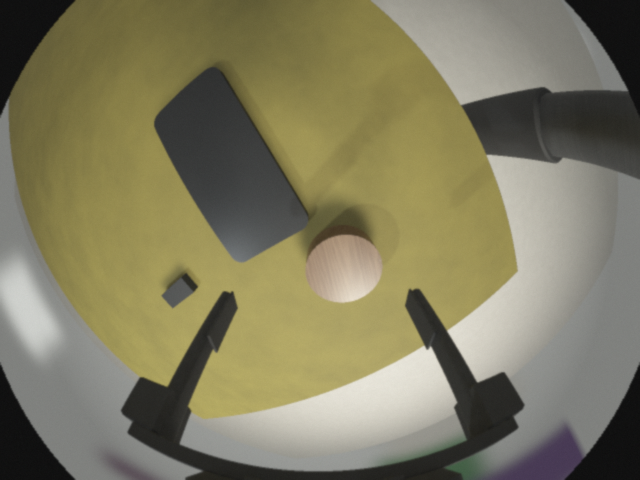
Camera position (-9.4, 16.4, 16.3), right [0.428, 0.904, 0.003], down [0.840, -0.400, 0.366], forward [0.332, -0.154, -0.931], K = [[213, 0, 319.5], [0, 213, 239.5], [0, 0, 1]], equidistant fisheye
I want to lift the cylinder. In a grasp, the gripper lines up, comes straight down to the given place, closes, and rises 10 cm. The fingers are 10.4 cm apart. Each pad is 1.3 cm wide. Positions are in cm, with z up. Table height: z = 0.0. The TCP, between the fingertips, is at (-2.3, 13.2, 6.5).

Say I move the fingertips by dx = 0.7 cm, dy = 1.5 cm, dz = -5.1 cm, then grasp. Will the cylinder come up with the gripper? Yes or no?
Yes

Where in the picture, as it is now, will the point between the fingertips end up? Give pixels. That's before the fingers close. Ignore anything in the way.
(341, 261)
